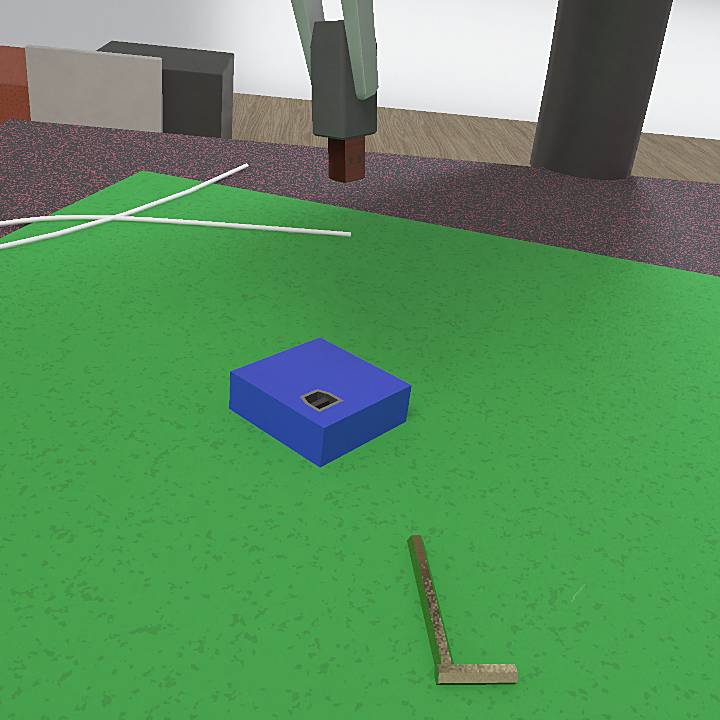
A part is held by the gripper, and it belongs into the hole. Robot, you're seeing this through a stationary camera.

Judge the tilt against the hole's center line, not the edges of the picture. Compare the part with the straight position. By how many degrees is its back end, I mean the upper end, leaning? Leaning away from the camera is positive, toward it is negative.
+3°
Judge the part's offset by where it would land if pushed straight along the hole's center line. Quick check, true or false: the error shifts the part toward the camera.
False
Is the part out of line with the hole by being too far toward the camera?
No
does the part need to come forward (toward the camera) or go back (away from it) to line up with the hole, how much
forward, 1 mm
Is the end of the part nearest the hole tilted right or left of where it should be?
right
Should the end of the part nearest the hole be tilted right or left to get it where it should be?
left
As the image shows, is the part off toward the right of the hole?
Yes
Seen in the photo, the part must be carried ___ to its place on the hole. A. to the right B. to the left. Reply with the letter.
B
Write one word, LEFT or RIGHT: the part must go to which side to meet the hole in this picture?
LEFT
